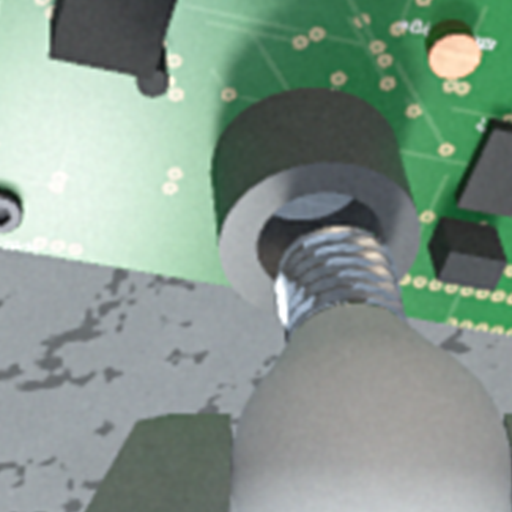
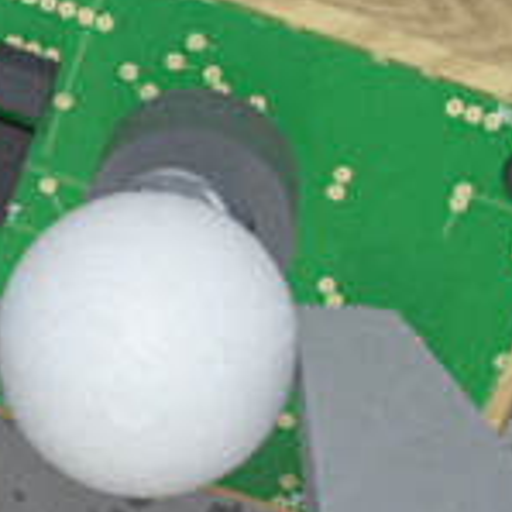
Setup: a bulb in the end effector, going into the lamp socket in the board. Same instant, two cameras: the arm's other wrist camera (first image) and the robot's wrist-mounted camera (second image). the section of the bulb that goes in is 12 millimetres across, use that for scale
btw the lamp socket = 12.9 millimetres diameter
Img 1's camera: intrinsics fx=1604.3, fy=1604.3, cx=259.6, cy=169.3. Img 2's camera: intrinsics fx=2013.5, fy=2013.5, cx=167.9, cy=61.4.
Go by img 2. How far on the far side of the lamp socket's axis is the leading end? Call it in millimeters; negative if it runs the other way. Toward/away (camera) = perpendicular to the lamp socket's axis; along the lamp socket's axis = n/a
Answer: -1
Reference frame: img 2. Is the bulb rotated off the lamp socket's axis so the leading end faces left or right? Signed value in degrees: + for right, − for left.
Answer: -1
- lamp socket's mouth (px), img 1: (320, 244)
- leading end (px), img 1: (335, 267)
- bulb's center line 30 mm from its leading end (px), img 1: (375, 500)
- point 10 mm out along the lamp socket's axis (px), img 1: (333, 311)
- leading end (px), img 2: (171, 226)
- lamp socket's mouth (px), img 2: (186, 230)
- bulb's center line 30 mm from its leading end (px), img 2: (142, 360)
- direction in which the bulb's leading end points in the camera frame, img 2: [0.08, -0.27, 0.96]
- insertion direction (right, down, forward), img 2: [0.10, -0.28, 0.96]
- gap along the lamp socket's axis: 2 mm
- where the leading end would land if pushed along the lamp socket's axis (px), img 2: (173, 217)
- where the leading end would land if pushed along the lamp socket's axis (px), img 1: (332, 252)
